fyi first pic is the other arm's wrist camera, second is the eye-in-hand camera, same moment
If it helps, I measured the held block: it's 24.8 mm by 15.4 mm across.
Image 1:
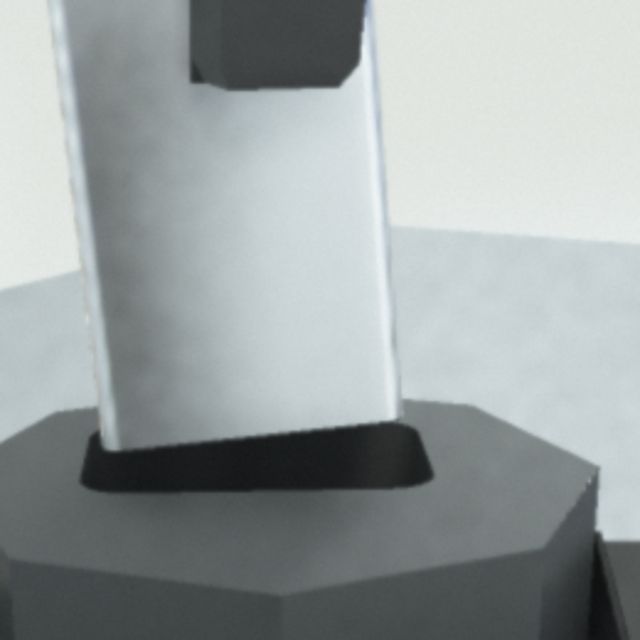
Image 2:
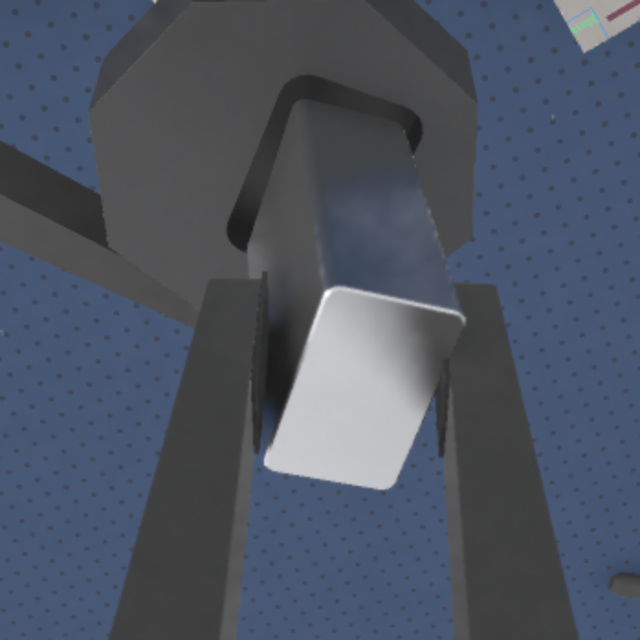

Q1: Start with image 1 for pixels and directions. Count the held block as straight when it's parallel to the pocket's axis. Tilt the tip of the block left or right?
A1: Left

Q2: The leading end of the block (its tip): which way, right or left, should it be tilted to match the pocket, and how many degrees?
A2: Left, 5°

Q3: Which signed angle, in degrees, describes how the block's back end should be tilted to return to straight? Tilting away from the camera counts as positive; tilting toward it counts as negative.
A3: -3°

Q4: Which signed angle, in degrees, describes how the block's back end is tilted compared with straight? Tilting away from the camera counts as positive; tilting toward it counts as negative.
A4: +3°
